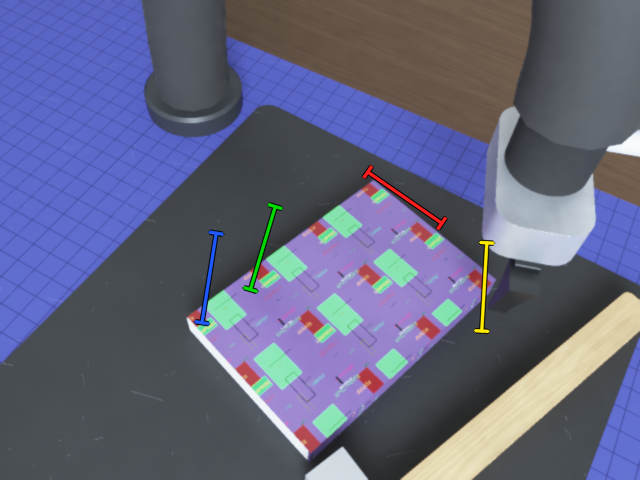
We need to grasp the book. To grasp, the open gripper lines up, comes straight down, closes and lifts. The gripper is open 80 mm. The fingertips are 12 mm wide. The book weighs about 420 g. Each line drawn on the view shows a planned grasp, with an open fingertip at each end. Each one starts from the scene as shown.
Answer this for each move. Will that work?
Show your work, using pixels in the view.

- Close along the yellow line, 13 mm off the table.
Open fingertips: [481, 331] and [486, 242]
Way in: clear.
The fingers overlap it by 8 mm from their tips.
They meet a corner or a slope.
That's too steep for friction to hold.
Answer: No

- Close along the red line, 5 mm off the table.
Open fingertips: [367, 172] and [441, 223]
Way in: clear.
Between the pads: nothing. They close 9 mm to the side of it.
Answer: No
